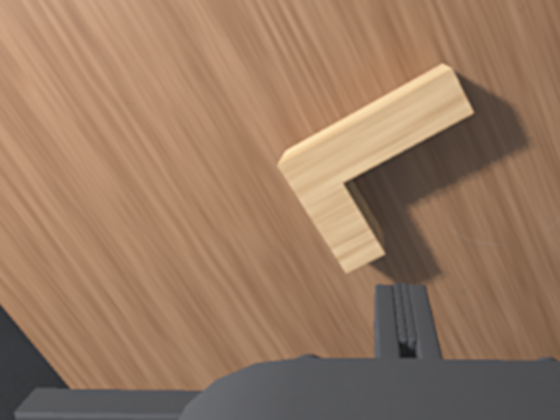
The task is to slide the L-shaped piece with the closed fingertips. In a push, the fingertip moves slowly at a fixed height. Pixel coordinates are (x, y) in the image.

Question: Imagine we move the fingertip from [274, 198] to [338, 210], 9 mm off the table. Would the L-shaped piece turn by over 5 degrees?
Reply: Yes.

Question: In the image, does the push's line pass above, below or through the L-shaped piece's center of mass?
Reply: Below it

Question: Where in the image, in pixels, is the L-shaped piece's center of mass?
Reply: [364, 161]
